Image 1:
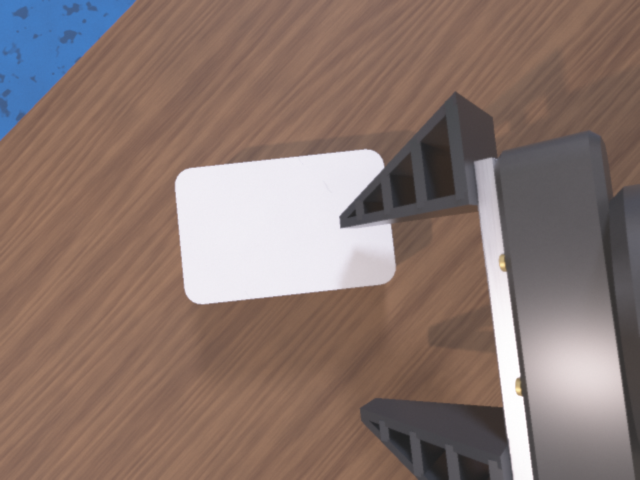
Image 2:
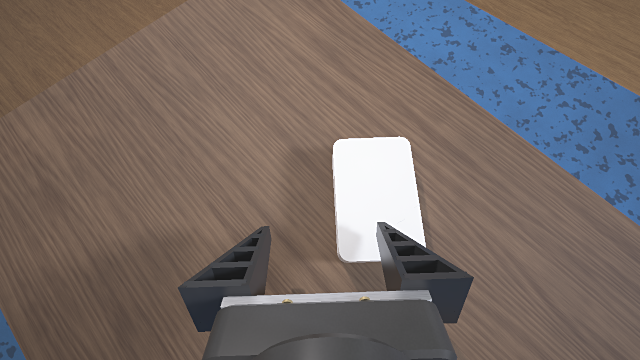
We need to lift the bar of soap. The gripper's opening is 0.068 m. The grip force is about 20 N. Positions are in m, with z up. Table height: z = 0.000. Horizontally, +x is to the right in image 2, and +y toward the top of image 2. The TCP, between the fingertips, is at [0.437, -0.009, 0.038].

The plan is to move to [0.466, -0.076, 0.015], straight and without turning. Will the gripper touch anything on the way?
No

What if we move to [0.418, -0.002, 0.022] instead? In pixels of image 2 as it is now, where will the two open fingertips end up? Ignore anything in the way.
[248, 226] and [345, 222]
